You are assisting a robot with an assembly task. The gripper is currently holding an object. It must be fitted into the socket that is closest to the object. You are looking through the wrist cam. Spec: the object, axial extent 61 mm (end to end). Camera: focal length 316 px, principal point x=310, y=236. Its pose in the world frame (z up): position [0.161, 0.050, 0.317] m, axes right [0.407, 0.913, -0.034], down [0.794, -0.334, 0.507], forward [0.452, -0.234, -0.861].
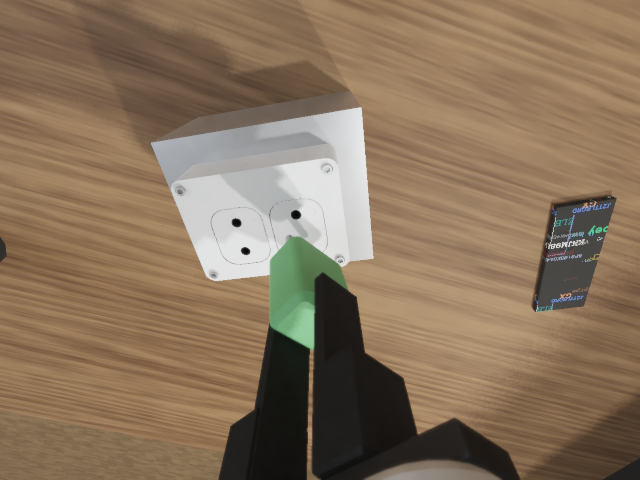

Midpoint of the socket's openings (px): x=299, y=229
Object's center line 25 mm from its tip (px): x=307, y=274
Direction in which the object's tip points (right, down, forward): [-0.11, -0.49, 0.87]
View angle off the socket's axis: 30 deg
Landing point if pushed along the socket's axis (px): x=303, y=238
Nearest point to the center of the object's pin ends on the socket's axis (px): x=298, y=238

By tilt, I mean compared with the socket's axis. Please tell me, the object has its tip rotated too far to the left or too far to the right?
Too far to the left.

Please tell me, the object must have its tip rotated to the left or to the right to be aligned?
To the right.

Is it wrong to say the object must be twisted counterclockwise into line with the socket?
Yes

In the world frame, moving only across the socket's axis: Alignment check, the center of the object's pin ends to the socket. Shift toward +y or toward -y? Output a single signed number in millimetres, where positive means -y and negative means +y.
0.0

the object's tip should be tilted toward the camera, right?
yes

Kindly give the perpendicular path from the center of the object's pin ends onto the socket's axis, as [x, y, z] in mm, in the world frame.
[-6.1, 0.0, 0.0]

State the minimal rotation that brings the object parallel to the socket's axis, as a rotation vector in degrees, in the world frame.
[8, -2, 0]

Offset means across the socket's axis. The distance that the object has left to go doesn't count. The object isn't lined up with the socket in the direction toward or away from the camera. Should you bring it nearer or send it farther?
Nearer

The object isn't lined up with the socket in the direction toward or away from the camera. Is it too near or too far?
Too far
